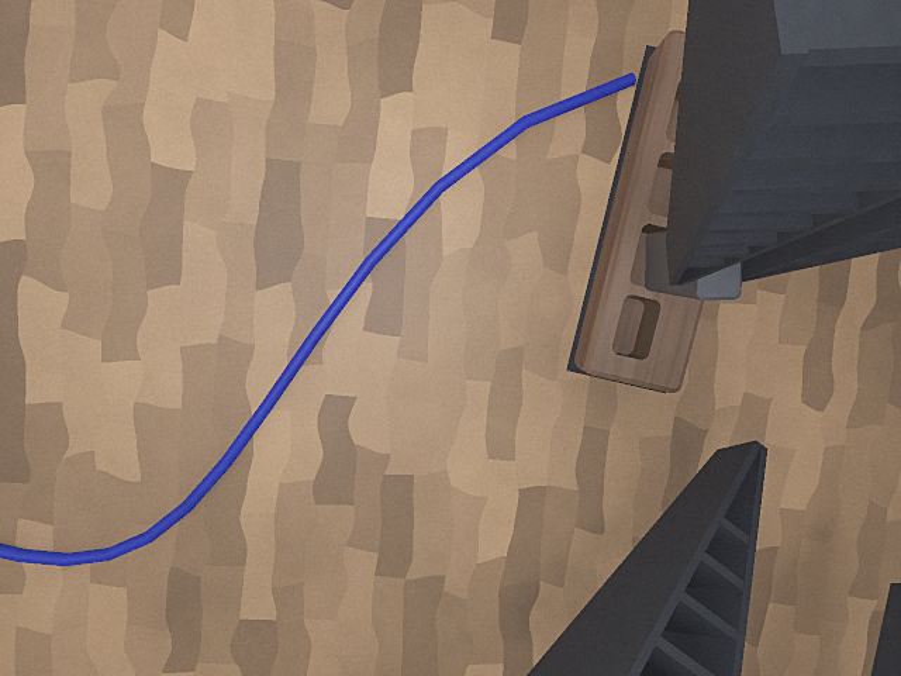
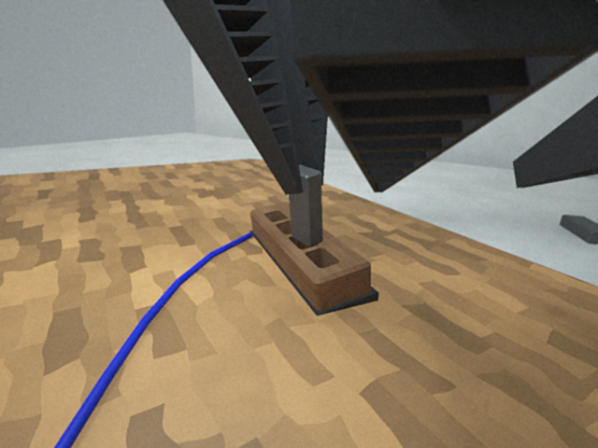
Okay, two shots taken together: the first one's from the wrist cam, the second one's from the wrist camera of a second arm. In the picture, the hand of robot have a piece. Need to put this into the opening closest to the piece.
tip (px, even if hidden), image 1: (661, 261)
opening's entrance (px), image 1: (654, 257)
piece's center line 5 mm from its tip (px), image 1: (667, 261)
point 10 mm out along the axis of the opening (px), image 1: (666, 254)
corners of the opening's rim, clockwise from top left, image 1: (643, 222), (680, 230), (665, 291), (627, 283)
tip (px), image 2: (307, 239)
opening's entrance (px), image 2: (303, 240)
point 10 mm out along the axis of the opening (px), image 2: (301, 224)
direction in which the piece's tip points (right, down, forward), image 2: [0.06, 0.88, 0.47]
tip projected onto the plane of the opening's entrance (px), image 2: (307, 240)
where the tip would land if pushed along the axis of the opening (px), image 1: (660, 261)

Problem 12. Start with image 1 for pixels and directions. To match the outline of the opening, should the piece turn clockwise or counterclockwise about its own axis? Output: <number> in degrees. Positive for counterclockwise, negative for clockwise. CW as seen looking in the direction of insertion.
-15

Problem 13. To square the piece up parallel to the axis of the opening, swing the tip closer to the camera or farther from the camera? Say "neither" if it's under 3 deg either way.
neither

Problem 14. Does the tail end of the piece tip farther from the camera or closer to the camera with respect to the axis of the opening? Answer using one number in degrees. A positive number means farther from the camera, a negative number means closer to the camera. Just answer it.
-2

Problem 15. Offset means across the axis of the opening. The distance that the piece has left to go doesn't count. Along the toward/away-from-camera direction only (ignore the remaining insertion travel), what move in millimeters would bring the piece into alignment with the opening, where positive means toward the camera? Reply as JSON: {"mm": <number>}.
{"mm": 1}

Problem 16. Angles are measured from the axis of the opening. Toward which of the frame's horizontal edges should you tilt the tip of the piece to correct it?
Toward the bottom edge

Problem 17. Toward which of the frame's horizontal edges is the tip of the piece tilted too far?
Toward the top edge

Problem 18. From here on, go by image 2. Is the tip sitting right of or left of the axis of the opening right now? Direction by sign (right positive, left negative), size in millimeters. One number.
2
